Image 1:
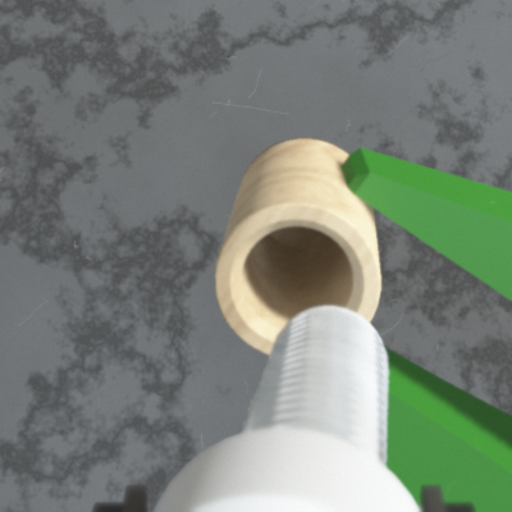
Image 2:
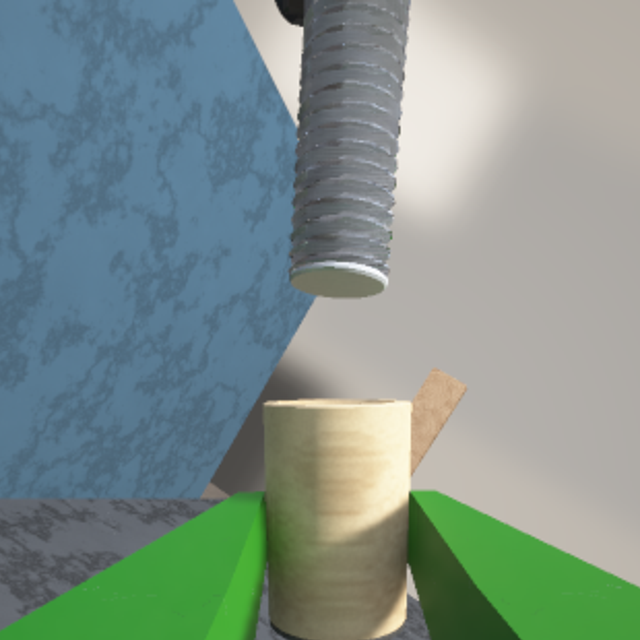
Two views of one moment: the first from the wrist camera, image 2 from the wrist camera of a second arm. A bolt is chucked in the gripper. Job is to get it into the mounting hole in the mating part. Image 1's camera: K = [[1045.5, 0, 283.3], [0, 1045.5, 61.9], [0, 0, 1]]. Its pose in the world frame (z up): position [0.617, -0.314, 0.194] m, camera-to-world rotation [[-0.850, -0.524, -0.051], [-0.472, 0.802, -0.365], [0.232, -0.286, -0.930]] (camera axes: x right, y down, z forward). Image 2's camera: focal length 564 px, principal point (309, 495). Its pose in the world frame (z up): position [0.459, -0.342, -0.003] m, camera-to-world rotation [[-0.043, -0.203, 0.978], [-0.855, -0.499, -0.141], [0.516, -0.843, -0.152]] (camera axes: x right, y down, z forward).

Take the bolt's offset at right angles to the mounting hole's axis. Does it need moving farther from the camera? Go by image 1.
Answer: No.
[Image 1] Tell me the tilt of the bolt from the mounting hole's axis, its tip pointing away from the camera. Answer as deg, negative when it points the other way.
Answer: 7
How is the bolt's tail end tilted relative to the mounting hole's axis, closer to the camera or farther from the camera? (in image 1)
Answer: Closer
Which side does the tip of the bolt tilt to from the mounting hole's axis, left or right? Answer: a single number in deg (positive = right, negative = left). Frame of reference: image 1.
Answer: 4
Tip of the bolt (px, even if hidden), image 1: (329, 361)
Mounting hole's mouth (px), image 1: (297, 283)
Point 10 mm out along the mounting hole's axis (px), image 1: (294, 304)
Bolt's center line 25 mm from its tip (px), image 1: (318, 417)
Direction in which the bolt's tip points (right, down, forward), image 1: [0.11, -0.05, 0.99]
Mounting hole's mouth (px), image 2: (336, 401)
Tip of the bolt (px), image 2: (337, 285)
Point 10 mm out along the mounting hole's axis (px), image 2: (336, 354)
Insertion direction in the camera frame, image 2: [0.01, 0.98, 0.20]
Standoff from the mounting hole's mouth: 22.6 mm
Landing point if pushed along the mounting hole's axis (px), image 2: (337, 403)
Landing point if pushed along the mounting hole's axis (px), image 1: (330, 306)
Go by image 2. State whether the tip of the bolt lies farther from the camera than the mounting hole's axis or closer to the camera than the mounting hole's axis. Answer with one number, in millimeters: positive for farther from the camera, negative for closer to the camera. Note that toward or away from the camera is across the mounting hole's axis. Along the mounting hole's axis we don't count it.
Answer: -7.8
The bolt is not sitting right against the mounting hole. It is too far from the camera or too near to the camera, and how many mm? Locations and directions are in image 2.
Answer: Too near to the camera, by 7.8 mm.
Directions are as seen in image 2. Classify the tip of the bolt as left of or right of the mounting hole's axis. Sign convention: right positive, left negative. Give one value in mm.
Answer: 0.2
